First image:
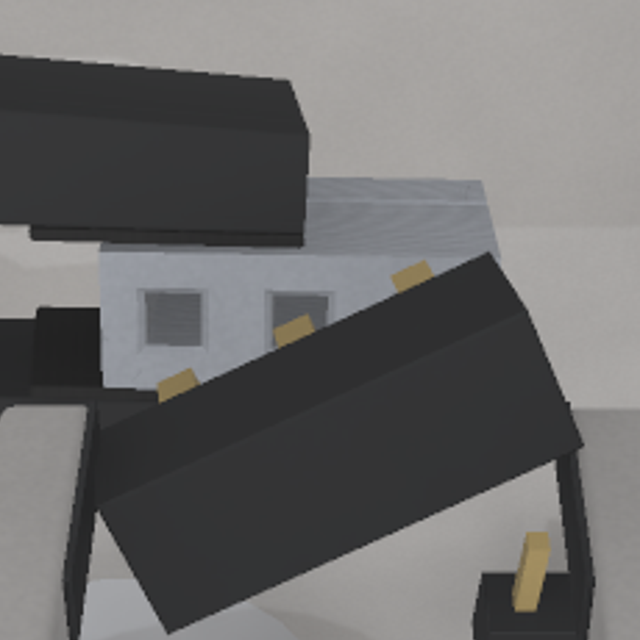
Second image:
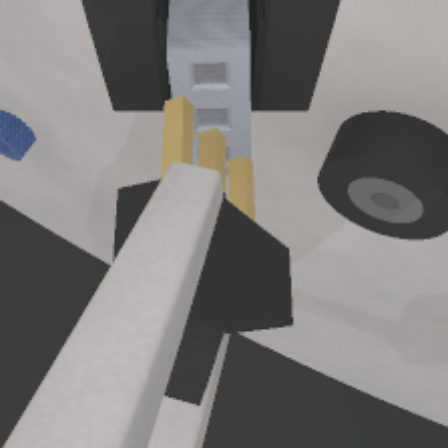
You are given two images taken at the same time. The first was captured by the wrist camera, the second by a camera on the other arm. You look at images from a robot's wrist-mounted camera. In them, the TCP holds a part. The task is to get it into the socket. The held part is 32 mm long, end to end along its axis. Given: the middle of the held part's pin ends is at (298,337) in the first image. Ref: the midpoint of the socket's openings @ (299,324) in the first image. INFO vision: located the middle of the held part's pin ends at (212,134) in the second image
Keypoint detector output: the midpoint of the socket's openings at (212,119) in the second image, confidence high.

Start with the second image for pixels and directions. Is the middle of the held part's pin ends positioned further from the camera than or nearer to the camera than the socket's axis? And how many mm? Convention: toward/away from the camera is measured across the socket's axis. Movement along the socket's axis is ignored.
0.0 mm

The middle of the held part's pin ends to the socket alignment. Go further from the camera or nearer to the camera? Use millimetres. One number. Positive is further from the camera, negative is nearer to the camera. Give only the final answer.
0.0

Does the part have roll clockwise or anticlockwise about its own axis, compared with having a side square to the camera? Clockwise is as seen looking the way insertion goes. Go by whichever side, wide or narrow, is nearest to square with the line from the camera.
Anticlockwise

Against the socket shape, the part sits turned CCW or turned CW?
CCW

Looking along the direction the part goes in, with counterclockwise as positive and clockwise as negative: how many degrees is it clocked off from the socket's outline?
24.8°

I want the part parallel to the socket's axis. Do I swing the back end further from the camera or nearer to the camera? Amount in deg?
7.3° nearer

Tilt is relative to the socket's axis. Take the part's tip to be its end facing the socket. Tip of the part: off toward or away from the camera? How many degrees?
Toward, 7.3°

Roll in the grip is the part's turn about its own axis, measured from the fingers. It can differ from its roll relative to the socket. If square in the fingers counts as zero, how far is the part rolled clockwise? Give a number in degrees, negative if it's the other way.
-24.0

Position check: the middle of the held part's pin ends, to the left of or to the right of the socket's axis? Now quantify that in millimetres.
0.1 mm left

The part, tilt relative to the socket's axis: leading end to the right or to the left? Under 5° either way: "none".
none
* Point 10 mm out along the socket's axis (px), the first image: (297,361)
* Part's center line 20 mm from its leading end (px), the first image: (324,419)
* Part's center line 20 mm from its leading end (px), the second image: (212,239)
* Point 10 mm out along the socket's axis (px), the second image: (212,165)
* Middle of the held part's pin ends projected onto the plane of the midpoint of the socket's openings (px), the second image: (212,119)
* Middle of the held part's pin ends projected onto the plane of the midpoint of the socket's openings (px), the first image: (298,325)
